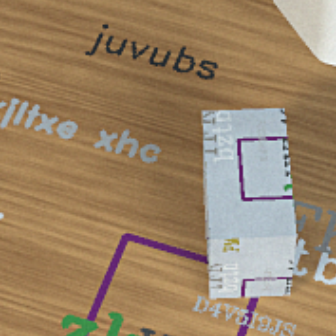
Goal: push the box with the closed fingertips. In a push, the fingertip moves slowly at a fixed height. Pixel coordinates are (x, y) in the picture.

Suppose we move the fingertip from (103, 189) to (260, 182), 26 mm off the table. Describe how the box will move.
It slides, and turns clockwise by about 50° (seen from above).
